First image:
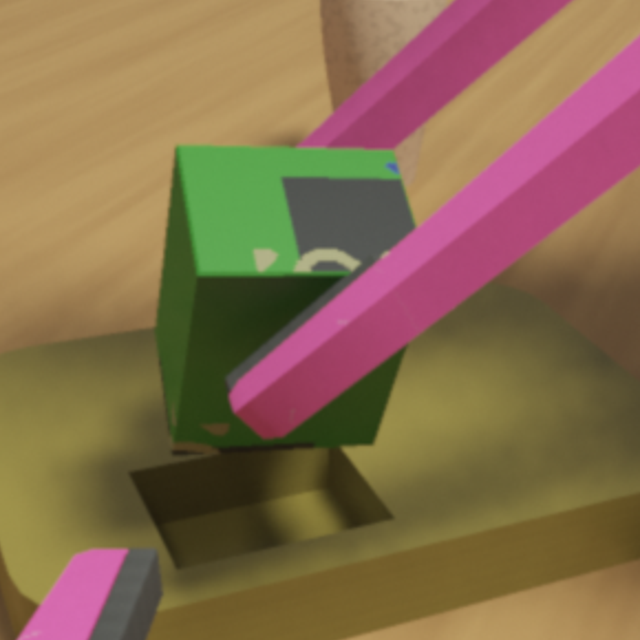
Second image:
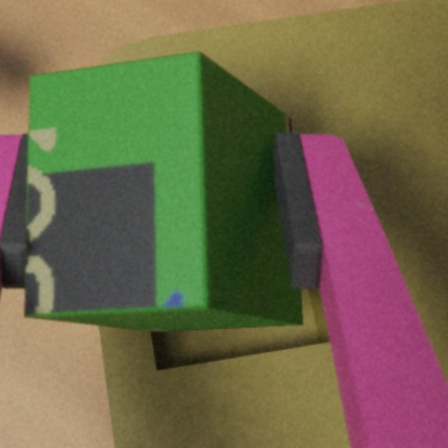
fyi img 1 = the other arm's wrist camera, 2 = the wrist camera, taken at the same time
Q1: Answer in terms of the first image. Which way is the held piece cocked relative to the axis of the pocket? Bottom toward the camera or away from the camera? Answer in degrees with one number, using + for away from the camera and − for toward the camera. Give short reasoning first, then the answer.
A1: If it were straight, the held piece would be seen about 61° from end-on
It's seen about 39° from end-on
Its rear end leans 61 - 39 = 22° toward the camera, so its bottom points away from the camera
So: 22

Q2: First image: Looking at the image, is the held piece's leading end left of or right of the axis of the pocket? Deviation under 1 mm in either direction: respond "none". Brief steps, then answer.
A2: Bottom at (263, 389), pocket at (259, 494)
Gap along the axis ≈ 13.3 mm
Pushed straight in, it lands at (265, 499)
Its miss has a component of 6.0 px right
Scale that way ≈ 9.55 px/mm
Offset = 6.0 / 9.55 = 0.6 mm
So: none

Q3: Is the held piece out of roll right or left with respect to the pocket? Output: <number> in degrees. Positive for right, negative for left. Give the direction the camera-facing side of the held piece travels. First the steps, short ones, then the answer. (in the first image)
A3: Across its bottom, its midline runs from (162, 392) to (358, 385)
Matched to the pocket, that would run from (165, 405) to (354, 374)
So it's rolled about 9° left
So: -9

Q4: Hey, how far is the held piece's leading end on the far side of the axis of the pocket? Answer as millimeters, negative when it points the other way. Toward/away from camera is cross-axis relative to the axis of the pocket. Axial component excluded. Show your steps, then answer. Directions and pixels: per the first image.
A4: The first image: bottom at (263, 389), pocket at (259, 494)
The second image: bottom at (222, 224), pocket at (224, 248)
Let g be the gap along the axis, d the offset away from the first image's camera, and s the offset to the right in the first image
s ≈ 0.6 mm
In the first image it looks 10.6 mm out along the axis: 0.83 g + 0.56 d = 10.6
In the second image it looks -0.8 mm across the axis (right is positive): 0.99 d + 0.11 s = -0.8
Solving: g = 13.4 mm, d = -0.9 mm
So: -0.9

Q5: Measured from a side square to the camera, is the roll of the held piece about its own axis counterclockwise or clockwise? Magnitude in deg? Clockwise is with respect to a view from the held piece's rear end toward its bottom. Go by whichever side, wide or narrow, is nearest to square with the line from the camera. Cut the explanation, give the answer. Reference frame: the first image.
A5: Counterclockwise, 18 degrees
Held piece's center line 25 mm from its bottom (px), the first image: (301, 210)
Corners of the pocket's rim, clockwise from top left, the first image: (128, 471), (329, 431), (395, 518), (176, 570)
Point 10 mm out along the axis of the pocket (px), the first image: (257, 413)
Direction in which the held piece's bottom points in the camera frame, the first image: [-0.25, 0.61, 0.75]
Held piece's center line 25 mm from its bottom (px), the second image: (113, 184)
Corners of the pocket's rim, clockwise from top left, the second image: (125, 160), (286, 136), (330, 342), (156, 370)
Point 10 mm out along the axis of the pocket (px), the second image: (229, 227)
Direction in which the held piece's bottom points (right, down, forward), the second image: [0.40, 0.30, 0.87]
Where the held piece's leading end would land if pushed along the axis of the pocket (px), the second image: (216, 252)

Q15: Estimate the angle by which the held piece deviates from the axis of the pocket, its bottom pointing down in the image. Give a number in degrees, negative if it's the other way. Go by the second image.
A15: -5
